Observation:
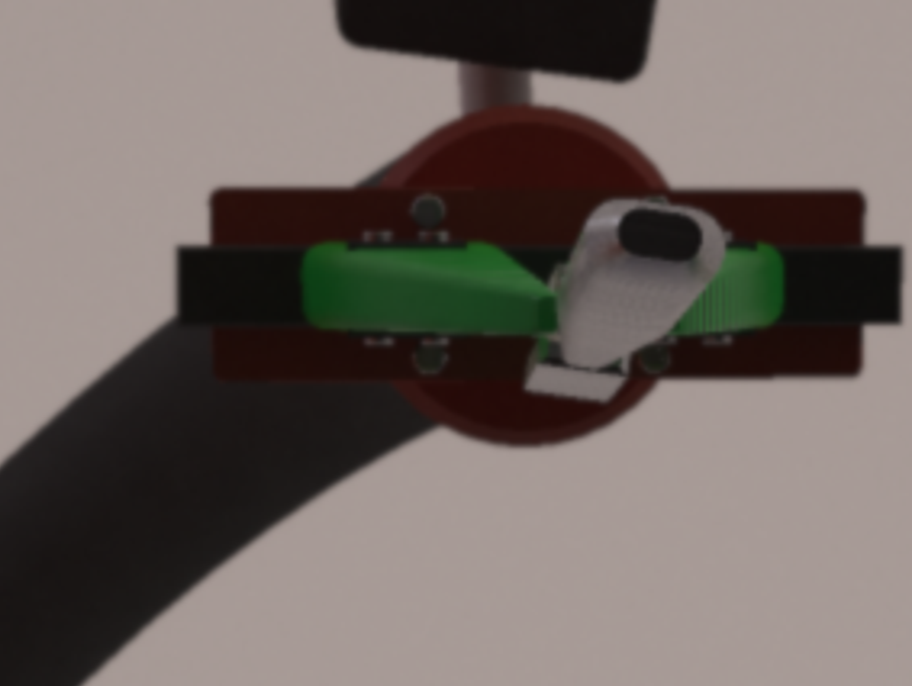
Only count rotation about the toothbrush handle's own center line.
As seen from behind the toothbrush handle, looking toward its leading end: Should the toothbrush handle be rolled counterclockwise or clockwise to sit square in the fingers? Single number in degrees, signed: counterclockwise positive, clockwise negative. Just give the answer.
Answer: -8

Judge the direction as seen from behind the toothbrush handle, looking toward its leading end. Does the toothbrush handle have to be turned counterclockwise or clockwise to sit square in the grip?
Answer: clockwise

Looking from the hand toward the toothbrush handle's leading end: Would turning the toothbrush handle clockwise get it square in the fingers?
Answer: yes
